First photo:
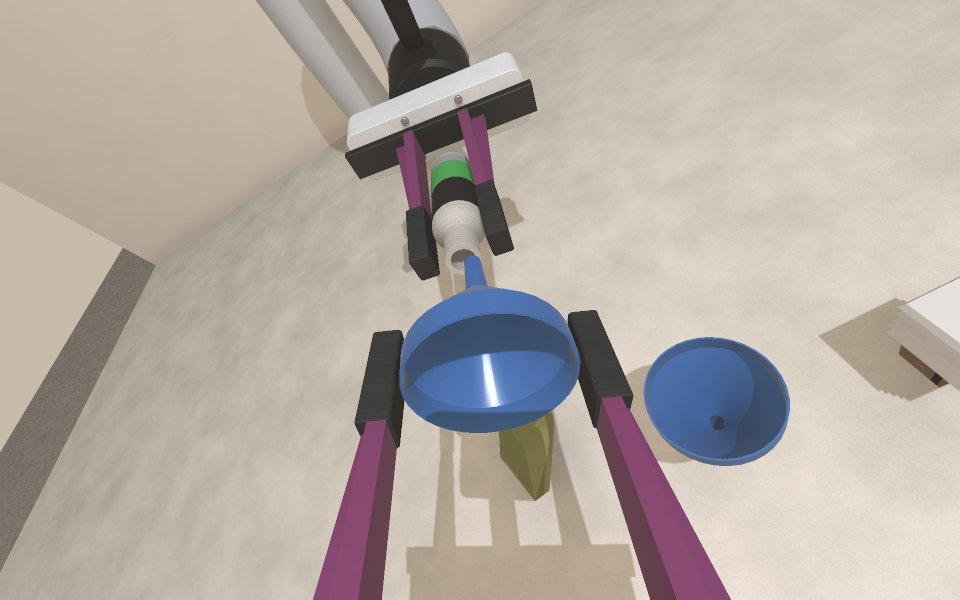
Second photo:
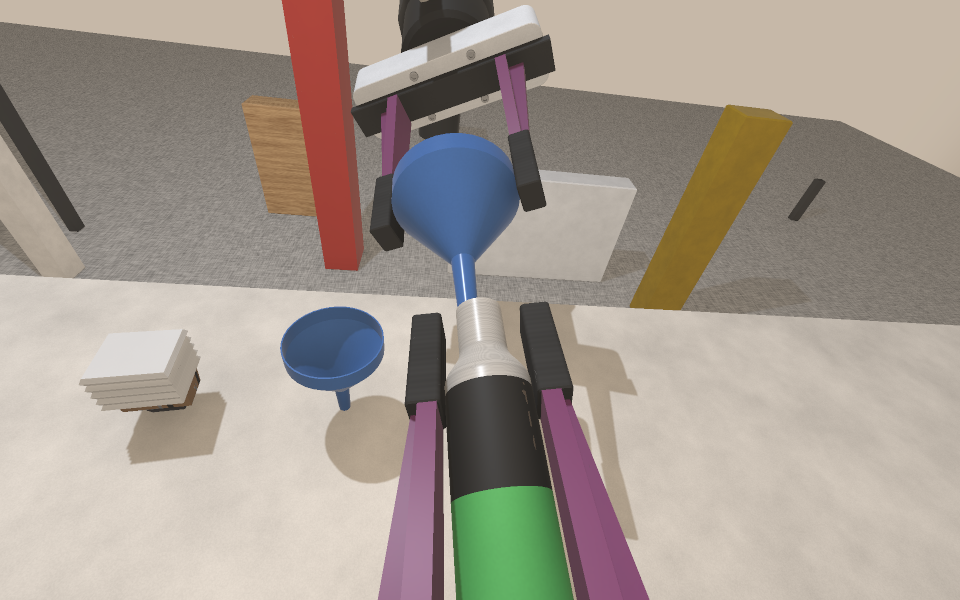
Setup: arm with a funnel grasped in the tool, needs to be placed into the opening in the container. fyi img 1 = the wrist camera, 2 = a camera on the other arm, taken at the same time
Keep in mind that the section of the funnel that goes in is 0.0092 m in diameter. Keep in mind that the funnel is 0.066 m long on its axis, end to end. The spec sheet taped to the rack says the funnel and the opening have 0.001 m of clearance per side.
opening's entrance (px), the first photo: (463, 260)
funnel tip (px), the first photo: (472, 262)
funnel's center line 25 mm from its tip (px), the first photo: (478, 298)
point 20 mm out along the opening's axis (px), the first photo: (467, 287)
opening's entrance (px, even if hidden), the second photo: (478, 311)
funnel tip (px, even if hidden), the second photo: (467, 308)
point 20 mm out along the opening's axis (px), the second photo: (473, 268)
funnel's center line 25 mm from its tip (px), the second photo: (462, 256)
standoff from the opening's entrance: 3 mm
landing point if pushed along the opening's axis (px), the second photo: (468, 314)
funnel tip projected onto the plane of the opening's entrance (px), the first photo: (472, 259)
